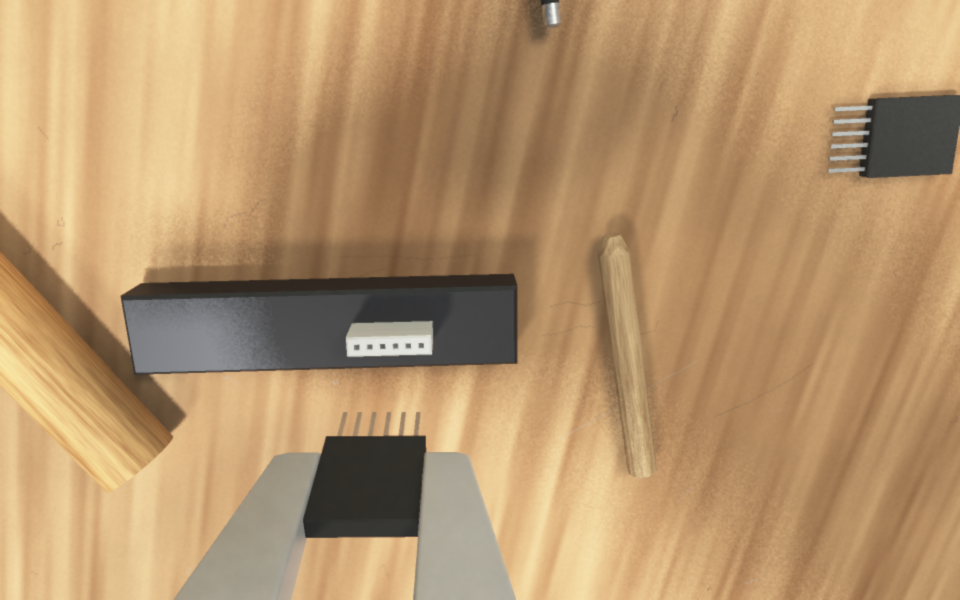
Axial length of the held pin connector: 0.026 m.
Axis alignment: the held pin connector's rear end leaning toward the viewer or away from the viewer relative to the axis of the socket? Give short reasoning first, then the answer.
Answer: If it were straight, the held pin connector would be seen about 27° from end-on
It's seen about 38° from end-on
Its rear end leans 38 - 27 = 11° away from the viewer, so its tip points toward the viewer
Final answer: away

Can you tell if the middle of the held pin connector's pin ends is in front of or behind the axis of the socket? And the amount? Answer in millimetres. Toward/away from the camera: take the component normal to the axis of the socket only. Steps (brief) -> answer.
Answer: Tip at (381, 413), socket at (388, 346)
Gap along the axis ≈ 17.6 mm
Pushed straight in, it lands at (391, 373)
Its miss has a component of 25.4 px away from the viewer
Scale that way ≈ 4.67 px/mm
Offset = 25.4 / 4.67 = 5.4 mm
Final answer: 5.4 mm behind
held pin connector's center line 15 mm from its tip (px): (371, 473)
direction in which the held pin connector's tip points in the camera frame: [-0.02, -0.46, 0.89]
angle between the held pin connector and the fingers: 0 deg
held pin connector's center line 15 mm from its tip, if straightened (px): (371, 458)
